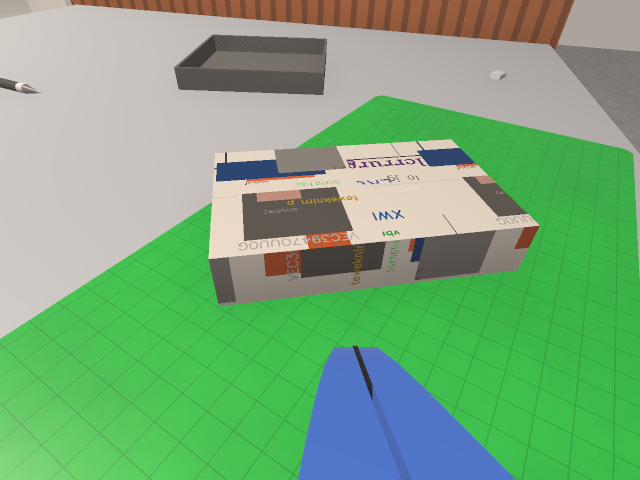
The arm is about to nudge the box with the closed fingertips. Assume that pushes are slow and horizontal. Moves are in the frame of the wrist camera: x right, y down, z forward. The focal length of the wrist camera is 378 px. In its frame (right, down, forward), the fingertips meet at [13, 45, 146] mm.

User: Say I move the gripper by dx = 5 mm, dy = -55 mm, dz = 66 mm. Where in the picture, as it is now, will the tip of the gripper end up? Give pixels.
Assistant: [352, 223]

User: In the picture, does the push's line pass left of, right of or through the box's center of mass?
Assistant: Through it

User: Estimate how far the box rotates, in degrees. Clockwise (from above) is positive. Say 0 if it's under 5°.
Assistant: 0
